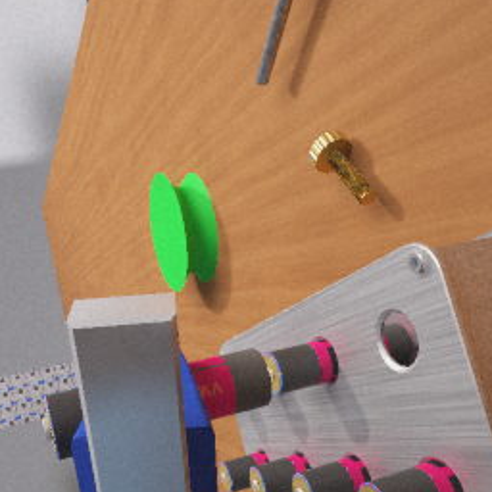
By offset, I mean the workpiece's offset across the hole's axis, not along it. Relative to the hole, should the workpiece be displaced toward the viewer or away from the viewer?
Away from the viewer
